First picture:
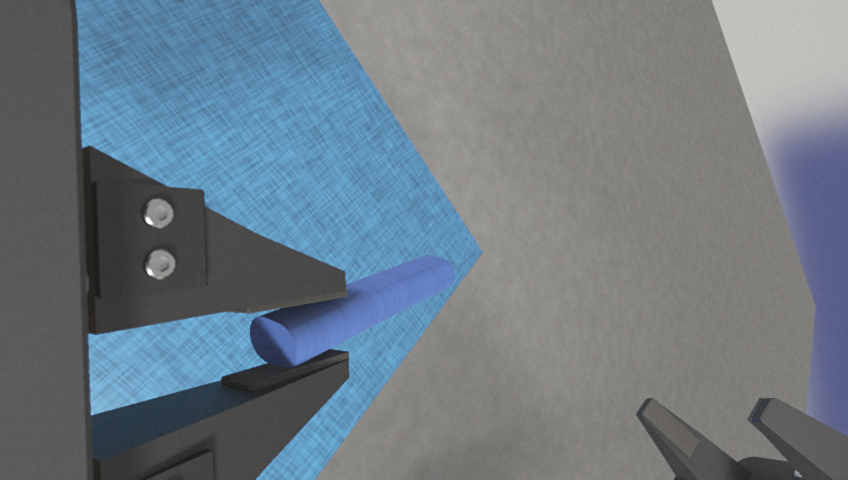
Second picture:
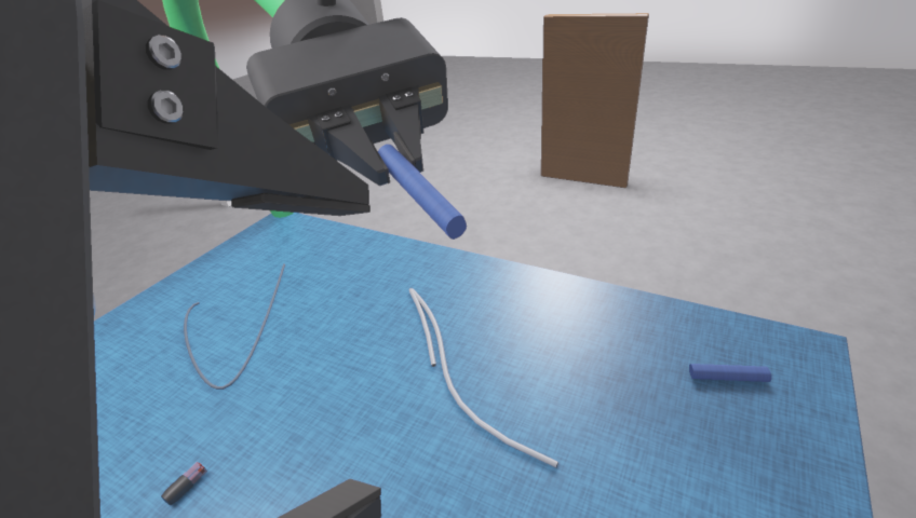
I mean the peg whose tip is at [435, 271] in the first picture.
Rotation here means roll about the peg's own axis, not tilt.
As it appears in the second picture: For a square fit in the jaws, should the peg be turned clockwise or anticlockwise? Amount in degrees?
Clockwise, 13°
